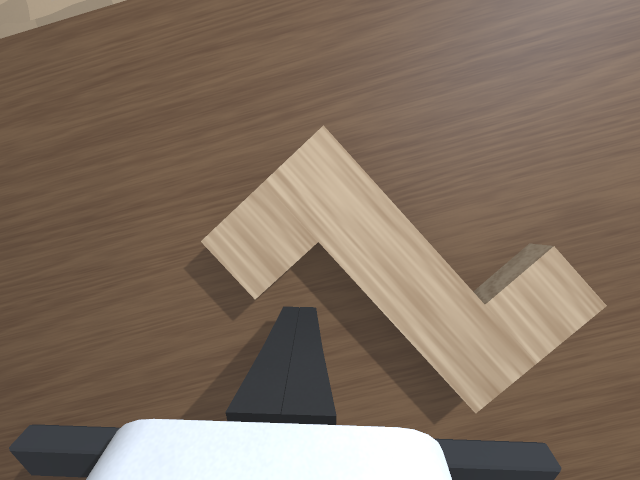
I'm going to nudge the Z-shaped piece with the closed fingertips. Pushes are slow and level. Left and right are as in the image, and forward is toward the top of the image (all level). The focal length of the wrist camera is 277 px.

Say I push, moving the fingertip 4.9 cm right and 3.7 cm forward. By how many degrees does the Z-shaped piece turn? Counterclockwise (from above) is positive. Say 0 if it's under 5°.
-23
